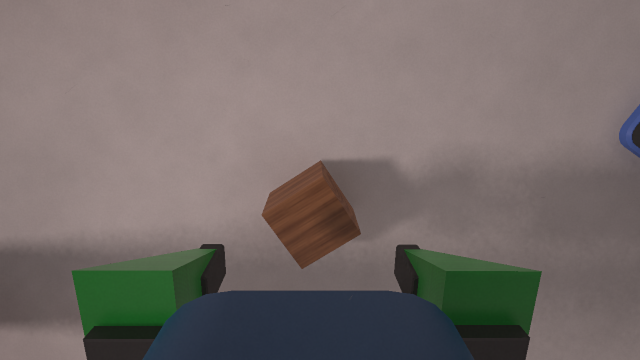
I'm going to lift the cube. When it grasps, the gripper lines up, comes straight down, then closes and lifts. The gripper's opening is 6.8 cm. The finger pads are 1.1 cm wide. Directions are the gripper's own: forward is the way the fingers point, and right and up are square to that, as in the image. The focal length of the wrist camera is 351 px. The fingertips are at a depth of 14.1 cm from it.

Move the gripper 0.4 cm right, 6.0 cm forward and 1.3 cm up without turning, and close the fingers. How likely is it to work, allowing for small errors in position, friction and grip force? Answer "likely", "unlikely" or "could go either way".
likely

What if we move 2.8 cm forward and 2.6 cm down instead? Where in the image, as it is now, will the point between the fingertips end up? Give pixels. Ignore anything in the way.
(310, 278)

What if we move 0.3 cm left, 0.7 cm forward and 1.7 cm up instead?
(304, 213)

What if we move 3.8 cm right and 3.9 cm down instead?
(397, 340)
